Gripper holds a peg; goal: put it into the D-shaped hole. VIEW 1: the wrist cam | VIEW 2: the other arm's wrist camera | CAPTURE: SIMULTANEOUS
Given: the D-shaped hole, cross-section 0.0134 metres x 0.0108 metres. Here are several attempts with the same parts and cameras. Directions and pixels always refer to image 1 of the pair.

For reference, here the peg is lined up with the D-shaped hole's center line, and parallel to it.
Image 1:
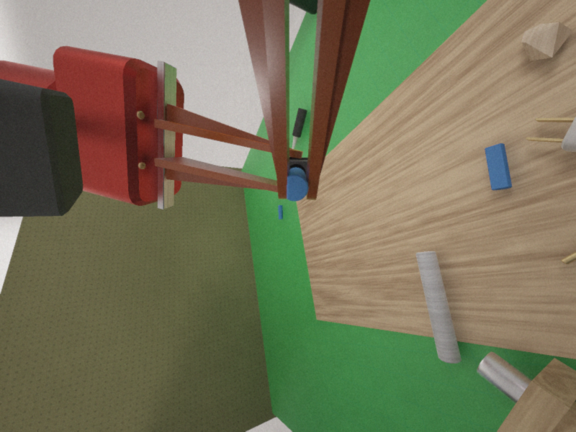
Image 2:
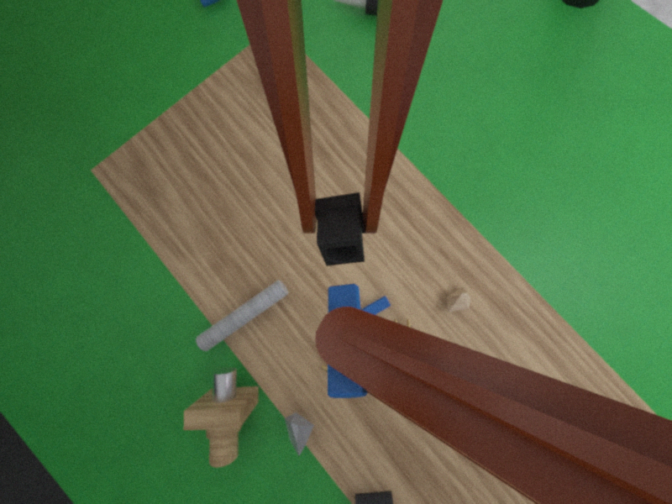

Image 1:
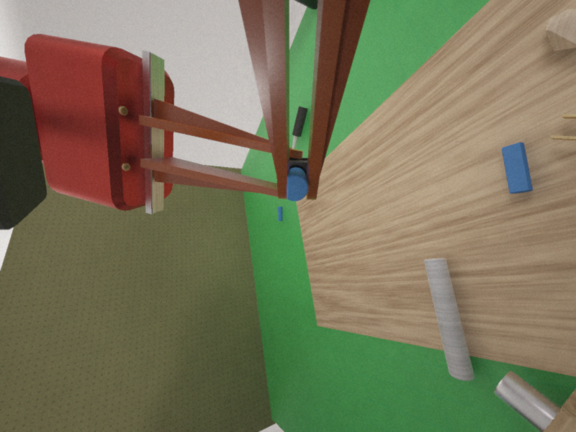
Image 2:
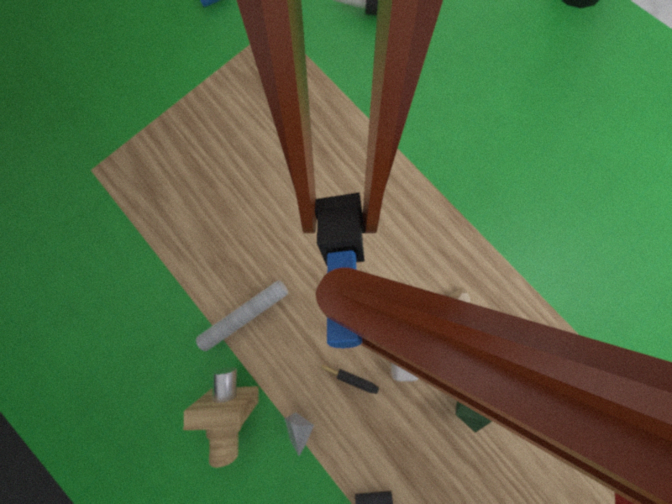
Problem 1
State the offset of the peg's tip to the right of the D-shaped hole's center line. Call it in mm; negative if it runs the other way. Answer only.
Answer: 0.0

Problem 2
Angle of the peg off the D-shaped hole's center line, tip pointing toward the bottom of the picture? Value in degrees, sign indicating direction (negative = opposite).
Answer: 0

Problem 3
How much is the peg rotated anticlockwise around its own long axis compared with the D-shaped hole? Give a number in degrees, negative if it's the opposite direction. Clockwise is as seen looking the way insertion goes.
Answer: 0
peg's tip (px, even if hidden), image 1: (295, 177)
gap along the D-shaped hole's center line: 0.8 mm

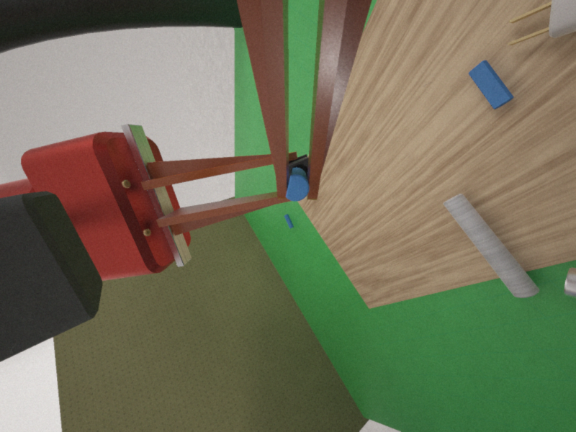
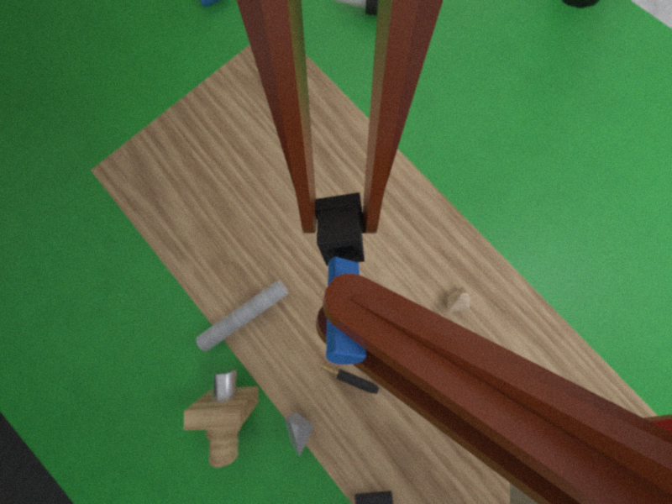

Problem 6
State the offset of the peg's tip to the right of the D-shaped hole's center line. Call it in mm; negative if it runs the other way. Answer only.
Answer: -3.3

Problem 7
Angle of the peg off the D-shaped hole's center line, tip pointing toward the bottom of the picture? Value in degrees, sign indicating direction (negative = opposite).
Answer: -2

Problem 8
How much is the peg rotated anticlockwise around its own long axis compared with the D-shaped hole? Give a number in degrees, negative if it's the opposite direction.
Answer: -34
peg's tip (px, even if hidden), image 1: (296, 177)
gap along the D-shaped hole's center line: 7.0 mm

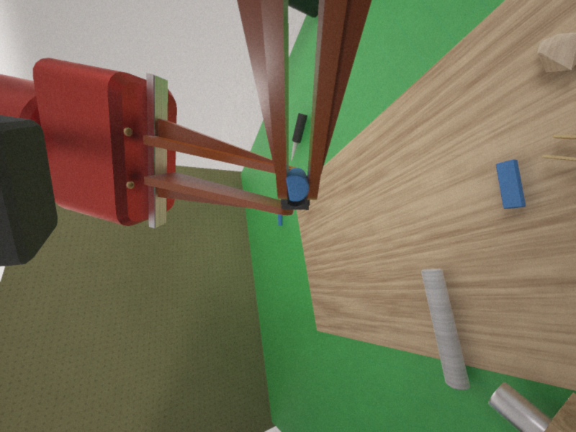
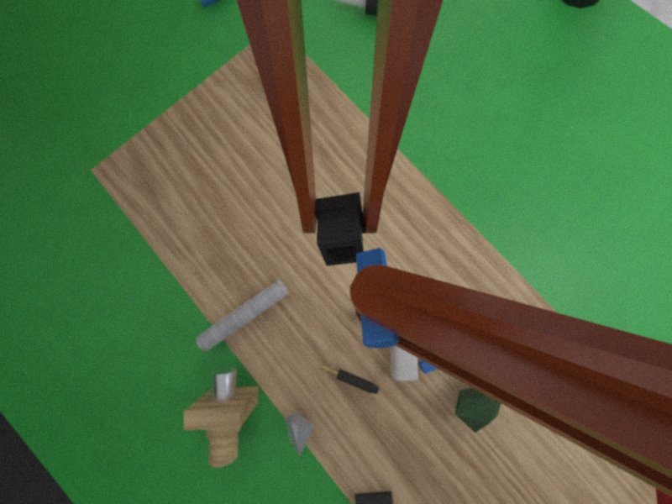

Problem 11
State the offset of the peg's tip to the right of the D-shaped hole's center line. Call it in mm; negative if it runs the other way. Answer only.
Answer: 0.7

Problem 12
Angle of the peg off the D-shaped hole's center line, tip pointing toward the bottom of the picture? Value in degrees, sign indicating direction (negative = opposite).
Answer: 0

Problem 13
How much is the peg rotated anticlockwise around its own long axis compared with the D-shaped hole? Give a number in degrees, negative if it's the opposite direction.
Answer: 11
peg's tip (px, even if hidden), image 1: (296, 177)
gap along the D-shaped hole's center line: 1.5 mm

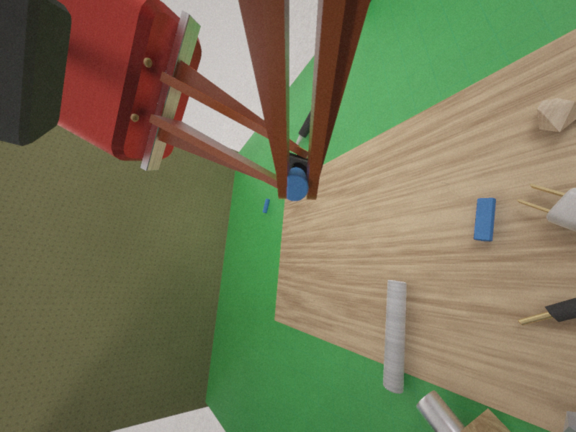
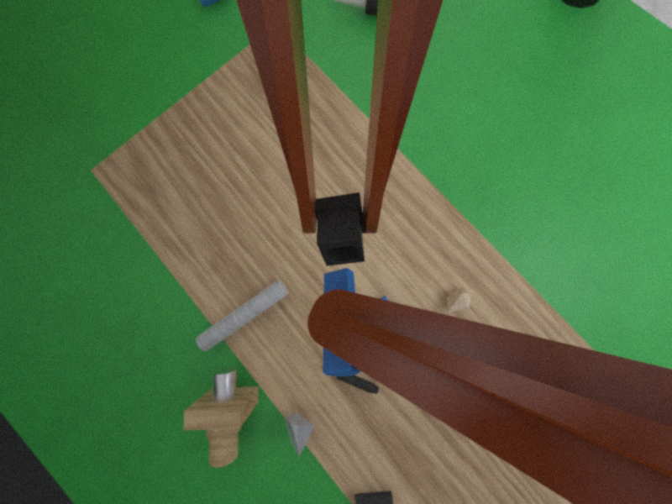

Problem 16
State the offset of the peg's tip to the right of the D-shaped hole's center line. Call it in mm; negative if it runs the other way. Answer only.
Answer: -0.9

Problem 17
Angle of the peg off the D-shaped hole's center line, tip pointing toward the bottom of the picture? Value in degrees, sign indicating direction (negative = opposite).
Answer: 0

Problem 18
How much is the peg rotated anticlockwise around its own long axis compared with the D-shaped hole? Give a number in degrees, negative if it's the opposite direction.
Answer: 15
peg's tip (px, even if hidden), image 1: (295, 177)
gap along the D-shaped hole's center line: 9.6 mm
